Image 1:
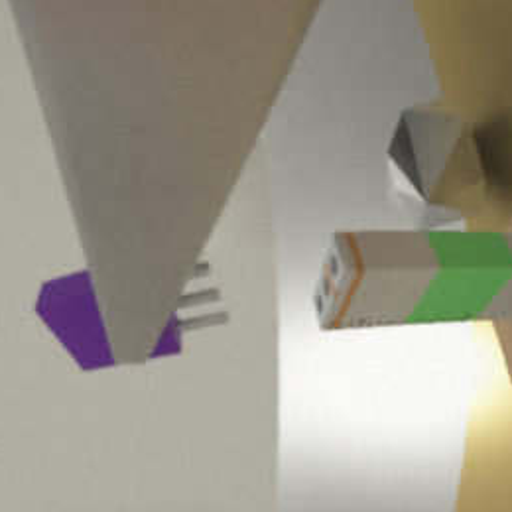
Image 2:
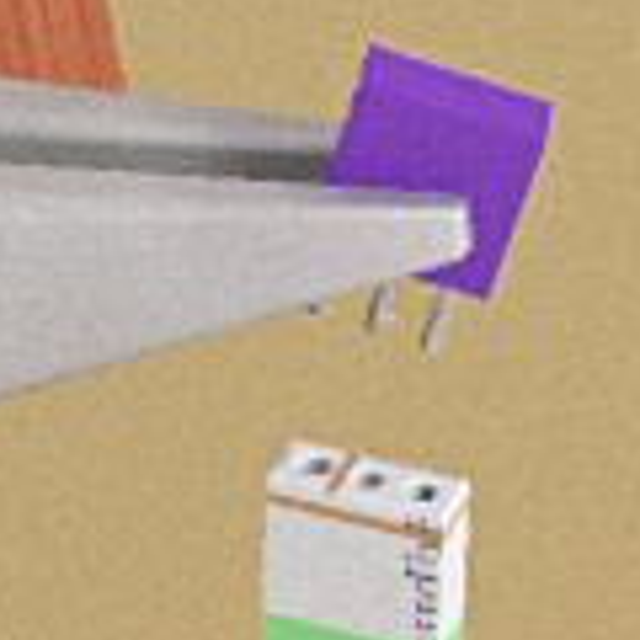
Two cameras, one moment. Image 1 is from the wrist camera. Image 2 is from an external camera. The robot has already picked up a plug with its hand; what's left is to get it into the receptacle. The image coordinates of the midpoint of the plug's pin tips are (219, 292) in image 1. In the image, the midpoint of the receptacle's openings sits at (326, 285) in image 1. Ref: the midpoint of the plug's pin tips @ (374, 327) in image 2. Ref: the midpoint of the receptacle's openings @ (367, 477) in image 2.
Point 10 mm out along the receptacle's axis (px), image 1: (261, 289)
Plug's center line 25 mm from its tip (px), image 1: (69, 327)
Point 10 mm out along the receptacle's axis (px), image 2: (370, 383)
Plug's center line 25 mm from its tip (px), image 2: (454, 104)
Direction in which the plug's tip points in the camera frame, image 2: [-0.34, 0.70, 0.63]
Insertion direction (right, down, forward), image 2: [-0.10, 0.80, 0.60]
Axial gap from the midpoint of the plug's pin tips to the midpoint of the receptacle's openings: 16 mm
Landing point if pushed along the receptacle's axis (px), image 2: (369, 478)
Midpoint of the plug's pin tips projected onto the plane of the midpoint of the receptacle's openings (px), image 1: (325, 285)

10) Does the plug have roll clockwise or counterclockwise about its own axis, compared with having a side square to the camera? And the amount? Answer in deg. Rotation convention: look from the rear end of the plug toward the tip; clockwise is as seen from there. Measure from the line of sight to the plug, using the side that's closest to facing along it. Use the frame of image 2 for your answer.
Counterclockwise, 4°

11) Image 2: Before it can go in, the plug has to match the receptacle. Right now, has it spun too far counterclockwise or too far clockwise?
counterclockwise

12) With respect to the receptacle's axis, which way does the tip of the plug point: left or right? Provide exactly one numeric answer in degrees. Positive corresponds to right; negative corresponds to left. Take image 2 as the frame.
-14

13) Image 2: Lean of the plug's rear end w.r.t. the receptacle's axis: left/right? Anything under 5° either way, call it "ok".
Right

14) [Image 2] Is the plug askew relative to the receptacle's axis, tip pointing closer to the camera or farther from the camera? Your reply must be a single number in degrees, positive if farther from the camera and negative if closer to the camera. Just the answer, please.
+6

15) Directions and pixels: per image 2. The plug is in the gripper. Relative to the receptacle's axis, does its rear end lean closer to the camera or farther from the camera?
Closer

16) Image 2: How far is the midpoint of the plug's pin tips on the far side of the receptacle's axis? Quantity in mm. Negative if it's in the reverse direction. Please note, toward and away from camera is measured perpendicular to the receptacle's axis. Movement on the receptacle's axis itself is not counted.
0

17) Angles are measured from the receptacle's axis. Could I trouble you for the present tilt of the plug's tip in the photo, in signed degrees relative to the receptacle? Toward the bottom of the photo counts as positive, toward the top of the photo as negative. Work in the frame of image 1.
-7°

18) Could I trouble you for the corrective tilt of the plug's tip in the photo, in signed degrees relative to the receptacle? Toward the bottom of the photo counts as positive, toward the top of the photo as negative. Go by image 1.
+7°

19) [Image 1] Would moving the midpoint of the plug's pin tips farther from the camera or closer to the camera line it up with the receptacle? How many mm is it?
0 mm
